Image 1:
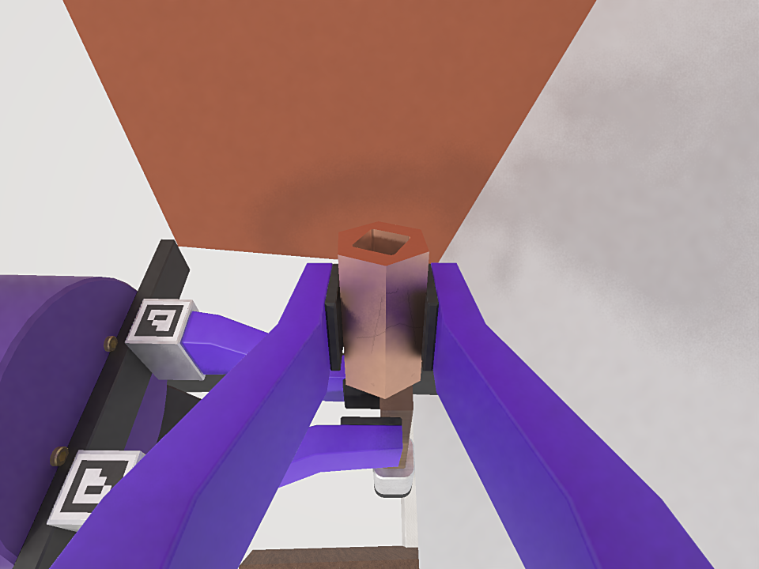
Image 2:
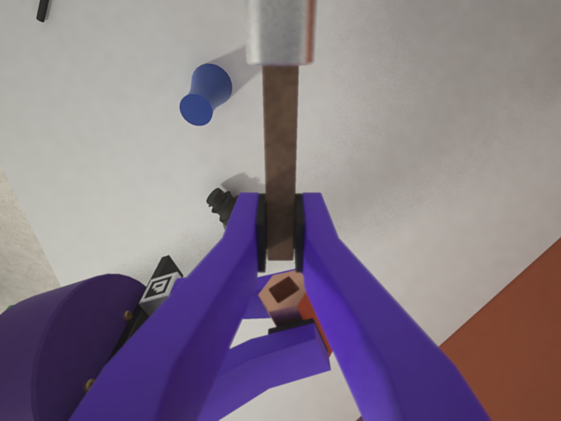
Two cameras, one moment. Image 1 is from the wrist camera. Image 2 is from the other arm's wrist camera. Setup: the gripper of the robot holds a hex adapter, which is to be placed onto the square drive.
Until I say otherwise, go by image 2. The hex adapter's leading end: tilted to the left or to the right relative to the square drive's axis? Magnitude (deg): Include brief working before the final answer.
Leading end at (283, 289)
10 mm back along its center line: (292, 306)
If it were straight, that would be at (283, 307)
The difference has a component of 8.7 px to the right
At about 2.51 px/mm, that's 8.7 / 2.51 = 3.5 mm
Its rear end leans asin(3.5 / 10) = 20° that way, so its leading end points to the left
So: Left, 20 deg
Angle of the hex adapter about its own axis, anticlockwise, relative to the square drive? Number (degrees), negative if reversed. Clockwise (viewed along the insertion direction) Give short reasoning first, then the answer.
Across its leading end, its midline runs from (262, 302) to (304, 276)
Matched to the square drive, that would run from (260, 295) to (307, 282)
So it's rolled about 26° clockwise
So: -26
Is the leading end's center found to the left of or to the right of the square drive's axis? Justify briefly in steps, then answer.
Leading end at (283, 289), square drive at (280, 252)
Gap along the axis ≈ 14.4 mm
Pushed straight on, it lands at (283, 259)
Its miss has a component of 3.5 px to the right
Scale that way ≈ 2.74 px/mm
Offset = 3.5 / 2.74 = 1.3 mm
So: Right
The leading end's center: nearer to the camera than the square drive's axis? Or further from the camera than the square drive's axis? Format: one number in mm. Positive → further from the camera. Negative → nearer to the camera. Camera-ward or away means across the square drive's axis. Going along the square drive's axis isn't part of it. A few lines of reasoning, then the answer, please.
Image 2: leading end at (283, 289), square drive at (280, 252)
Image 1: leading end at (381, 368), square drive at (396, 394)
Let g be the gap along the axis, d the offset away from image 2's camera, and s the offset to the right in image 2
s ≈ 1.3 mm
In image 2 it looks 13.9 mm out along the axis: 0.79 g - 0.61 d = 13.9
In image 1 it looks -4.2 mm across the axis (right is positive): 1.0 d - 0.07 s = -4.2
Solving: g = 14.4 mm, d = -4.1 mm
So: -4.1
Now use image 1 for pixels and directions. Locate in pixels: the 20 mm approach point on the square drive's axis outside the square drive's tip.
(397, 362)
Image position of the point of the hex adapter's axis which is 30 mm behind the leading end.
(381, 269)
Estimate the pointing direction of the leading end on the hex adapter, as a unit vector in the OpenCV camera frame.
[0.00, 0.85, 0.53]
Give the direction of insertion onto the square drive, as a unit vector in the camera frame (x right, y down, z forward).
[0.01, 0.61, 0.79]
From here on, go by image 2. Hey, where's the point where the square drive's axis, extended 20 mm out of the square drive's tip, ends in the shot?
(280, 292)
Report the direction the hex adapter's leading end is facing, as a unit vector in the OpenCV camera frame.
[-0.35, -0.81, -0.47]
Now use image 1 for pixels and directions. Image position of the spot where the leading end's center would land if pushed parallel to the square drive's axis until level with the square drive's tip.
(382, 390)
